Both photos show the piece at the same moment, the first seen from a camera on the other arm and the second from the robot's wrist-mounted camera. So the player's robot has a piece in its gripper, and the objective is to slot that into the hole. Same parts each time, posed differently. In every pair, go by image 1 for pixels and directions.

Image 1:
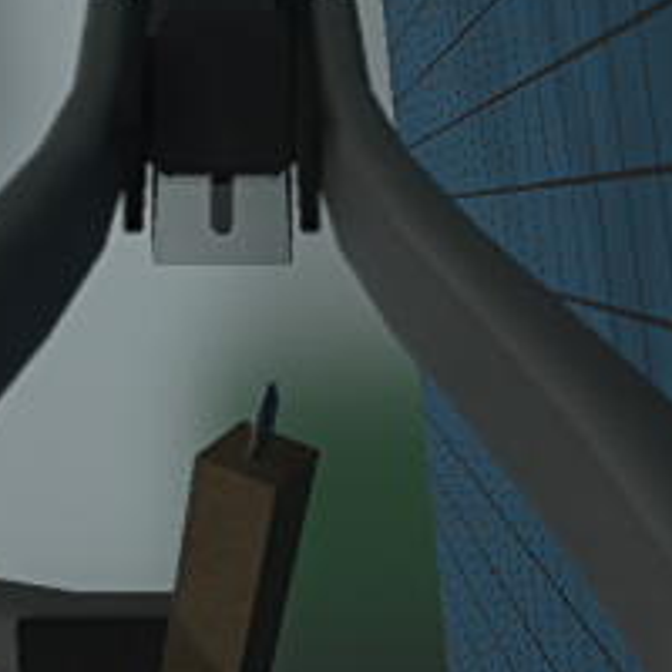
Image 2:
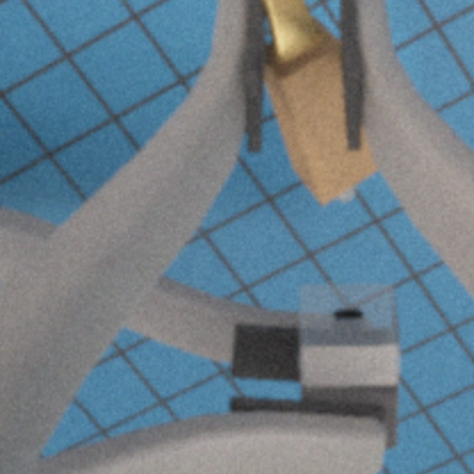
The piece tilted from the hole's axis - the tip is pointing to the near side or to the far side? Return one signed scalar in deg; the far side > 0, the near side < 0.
14
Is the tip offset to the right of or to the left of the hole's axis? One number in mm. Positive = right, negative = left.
4.9
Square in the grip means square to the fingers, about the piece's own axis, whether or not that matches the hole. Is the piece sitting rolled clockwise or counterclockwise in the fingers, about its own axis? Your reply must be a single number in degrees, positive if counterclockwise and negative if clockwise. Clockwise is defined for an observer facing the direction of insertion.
29
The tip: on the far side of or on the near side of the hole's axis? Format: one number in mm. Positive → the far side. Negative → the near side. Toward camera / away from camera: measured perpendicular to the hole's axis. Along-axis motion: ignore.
0.4

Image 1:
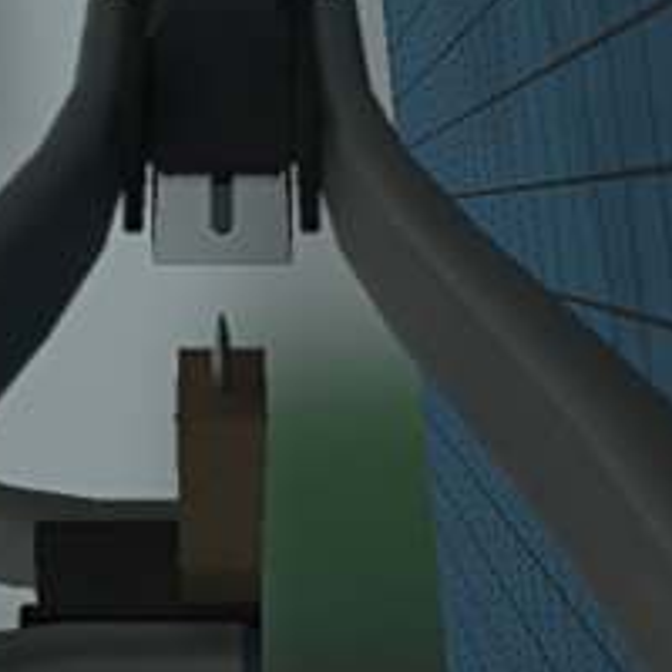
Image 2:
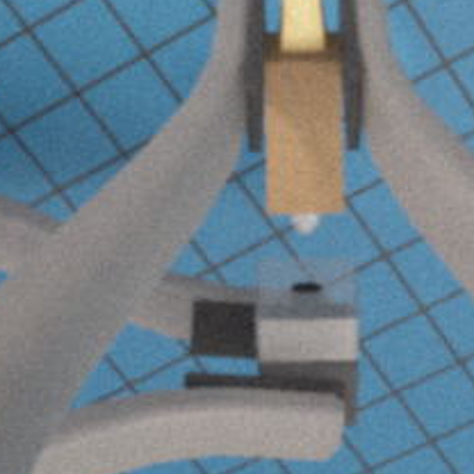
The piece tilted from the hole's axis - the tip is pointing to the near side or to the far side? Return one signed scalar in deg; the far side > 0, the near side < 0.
0
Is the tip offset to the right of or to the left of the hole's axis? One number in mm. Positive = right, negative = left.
0.0
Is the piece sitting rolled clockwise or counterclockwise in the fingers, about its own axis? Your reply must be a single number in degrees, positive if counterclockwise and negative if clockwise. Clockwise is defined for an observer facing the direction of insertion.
0
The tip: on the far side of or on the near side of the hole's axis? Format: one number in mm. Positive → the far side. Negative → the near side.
0.0

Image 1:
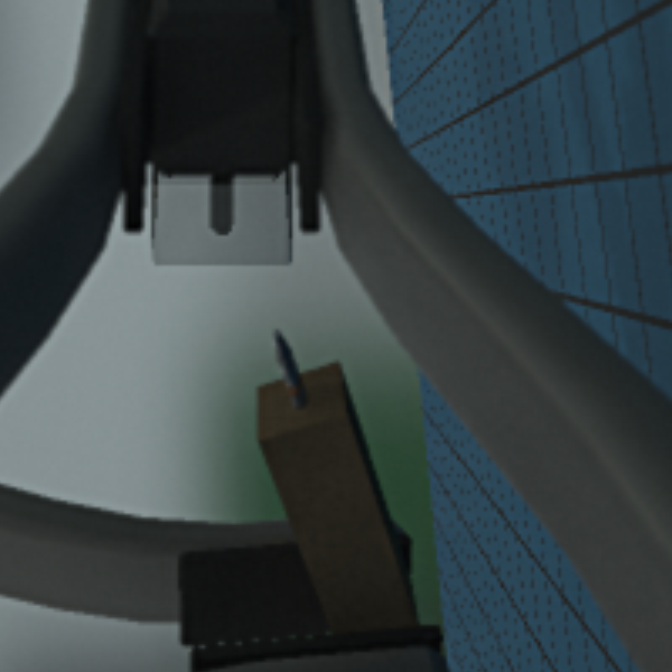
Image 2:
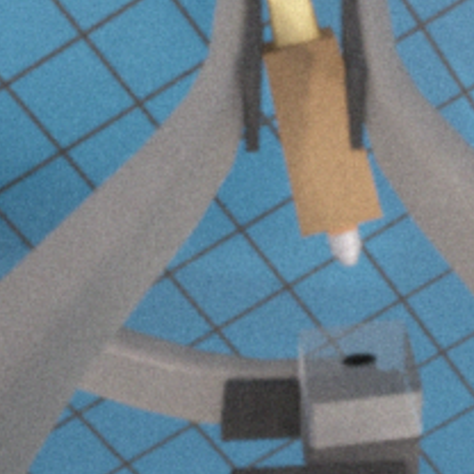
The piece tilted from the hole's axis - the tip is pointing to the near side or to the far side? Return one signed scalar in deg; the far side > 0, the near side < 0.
10
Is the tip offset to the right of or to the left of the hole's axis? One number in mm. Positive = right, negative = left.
5.3
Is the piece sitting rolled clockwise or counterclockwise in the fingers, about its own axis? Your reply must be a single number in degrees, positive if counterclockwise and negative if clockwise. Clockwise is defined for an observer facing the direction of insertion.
4
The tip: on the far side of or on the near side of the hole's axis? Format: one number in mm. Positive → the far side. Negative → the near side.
-0.3

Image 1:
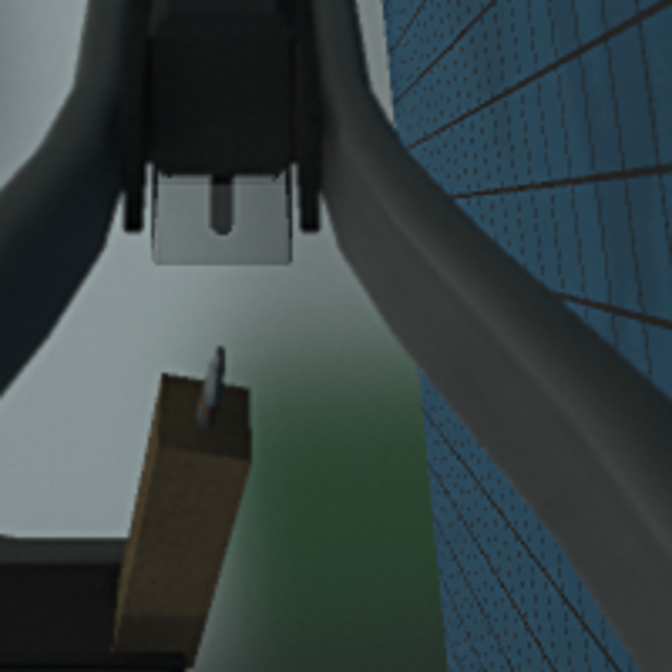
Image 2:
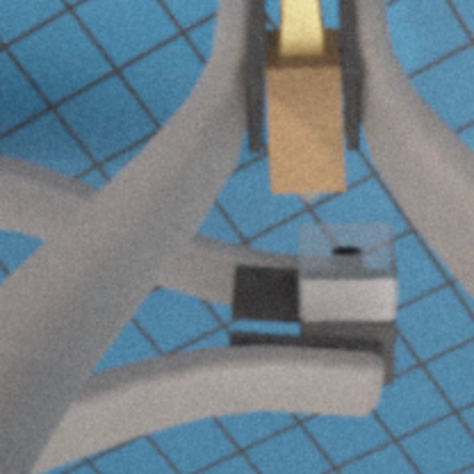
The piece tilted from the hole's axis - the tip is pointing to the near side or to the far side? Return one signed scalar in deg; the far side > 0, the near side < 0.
1
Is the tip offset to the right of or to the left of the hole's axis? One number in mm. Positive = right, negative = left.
-0.1
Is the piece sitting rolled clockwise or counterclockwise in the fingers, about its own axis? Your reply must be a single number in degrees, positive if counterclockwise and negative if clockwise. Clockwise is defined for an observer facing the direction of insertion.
0
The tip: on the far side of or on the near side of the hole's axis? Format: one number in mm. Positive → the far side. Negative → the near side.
-5.8

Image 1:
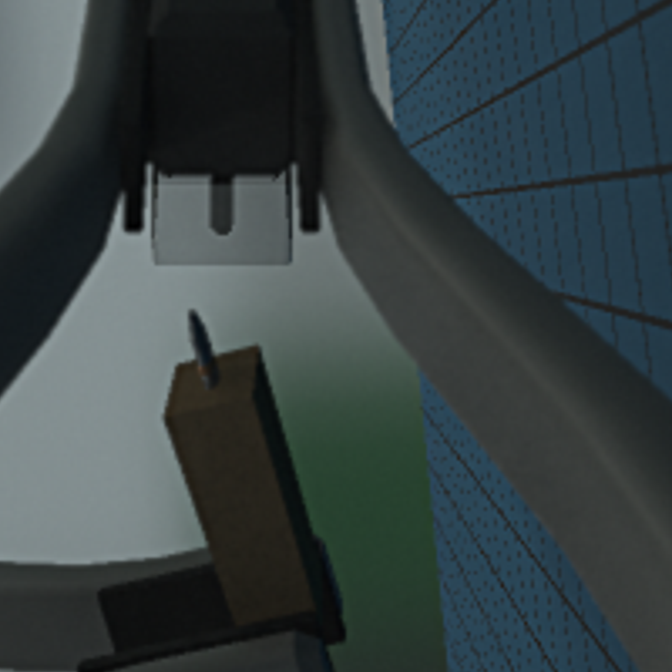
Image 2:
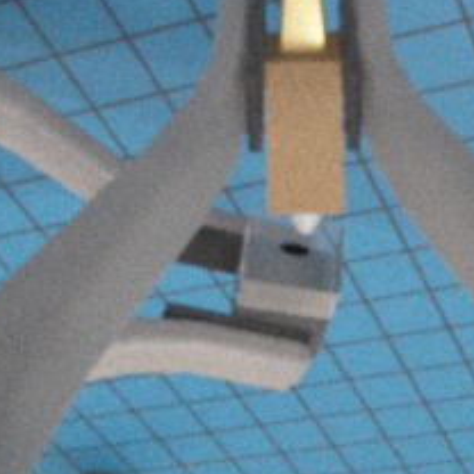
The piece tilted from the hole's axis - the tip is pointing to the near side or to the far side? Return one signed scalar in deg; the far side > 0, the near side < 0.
11
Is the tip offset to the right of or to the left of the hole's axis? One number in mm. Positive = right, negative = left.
-3.0
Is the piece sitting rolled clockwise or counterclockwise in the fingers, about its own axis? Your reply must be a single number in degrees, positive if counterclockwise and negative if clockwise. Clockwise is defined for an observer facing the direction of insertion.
0
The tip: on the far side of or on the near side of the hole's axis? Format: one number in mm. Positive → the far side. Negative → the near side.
0.4
